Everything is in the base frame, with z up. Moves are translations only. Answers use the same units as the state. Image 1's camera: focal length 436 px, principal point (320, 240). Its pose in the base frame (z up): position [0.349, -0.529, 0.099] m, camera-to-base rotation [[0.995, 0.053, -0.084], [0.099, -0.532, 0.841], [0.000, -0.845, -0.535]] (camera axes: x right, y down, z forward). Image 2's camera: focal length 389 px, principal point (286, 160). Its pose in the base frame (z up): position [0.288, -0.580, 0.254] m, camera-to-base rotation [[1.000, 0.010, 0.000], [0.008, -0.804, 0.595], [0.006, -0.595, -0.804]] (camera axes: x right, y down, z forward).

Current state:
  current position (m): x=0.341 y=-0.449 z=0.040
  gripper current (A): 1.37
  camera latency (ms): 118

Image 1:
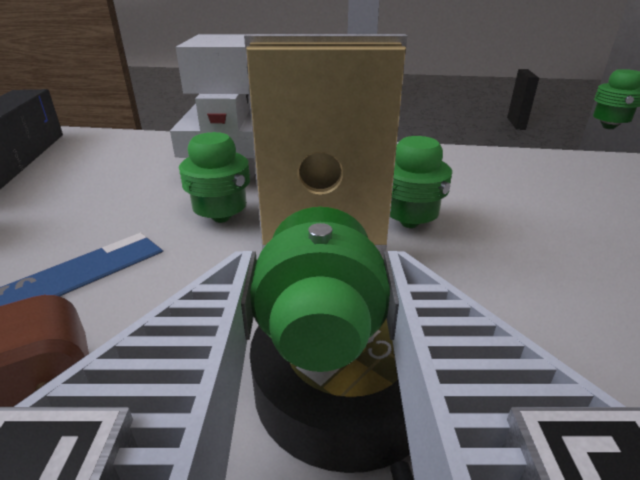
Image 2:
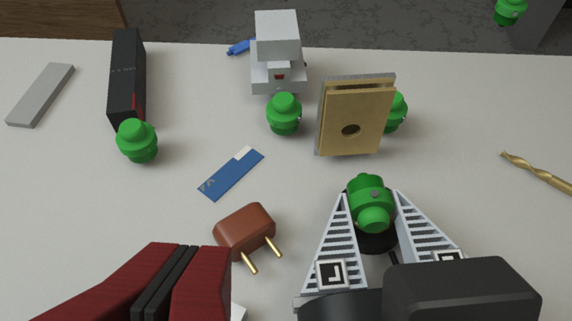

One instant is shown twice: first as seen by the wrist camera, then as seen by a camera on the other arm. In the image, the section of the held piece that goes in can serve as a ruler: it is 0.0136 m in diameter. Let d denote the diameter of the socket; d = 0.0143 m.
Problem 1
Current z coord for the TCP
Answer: 0.040
